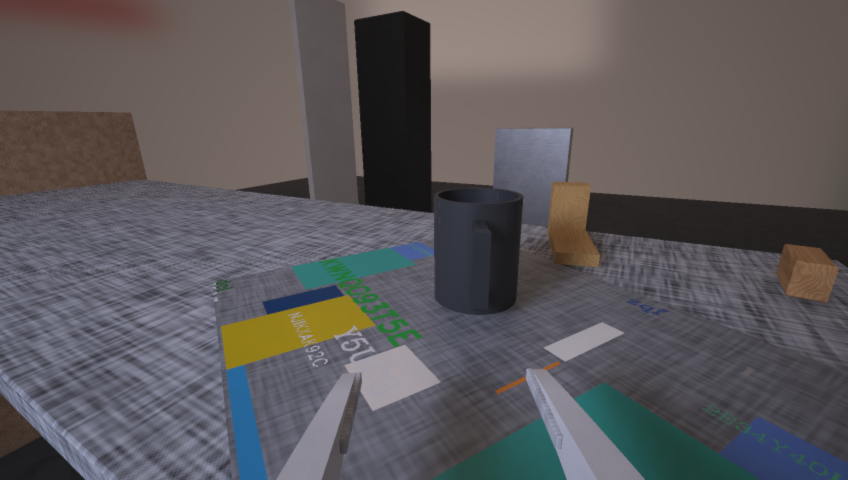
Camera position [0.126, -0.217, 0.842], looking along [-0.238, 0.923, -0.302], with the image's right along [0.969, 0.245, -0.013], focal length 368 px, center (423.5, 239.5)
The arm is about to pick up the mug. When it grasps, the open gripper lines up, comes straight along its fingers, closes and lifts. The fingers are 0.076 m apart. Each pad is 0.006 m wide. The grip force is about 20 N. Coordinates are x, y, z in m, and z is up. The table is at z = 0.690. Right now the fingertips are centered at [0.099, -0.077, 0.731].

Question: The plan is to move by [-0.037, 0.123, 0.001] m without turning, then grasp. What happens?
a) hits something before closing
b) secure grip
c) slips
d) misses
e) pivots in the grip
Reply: a

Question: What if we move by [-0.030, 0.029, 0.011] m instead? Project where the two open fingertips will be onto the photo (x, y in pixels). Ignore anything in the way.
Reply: [330, 318] and [469, 315]

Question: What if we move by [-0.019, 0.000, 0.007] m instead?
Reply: [322, 357] and [484, 354]

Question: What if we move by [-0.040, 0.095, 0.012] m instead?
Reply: [361, 270] and [467, 268]

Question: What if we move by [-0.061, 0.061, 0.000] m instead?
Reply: [312, 303] and [428, 301]

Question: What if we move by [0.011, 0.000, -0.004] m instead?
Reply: [385, 388] and [550, 385]

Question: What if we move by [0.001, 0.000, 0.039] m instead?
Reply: [357, 301] and [533, 297]

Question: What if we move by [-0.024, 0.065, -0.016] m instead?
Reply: [369, 328] and [485, 326]

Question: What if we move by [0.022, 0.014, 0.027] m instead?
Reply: [415, 316] and [579, 313]
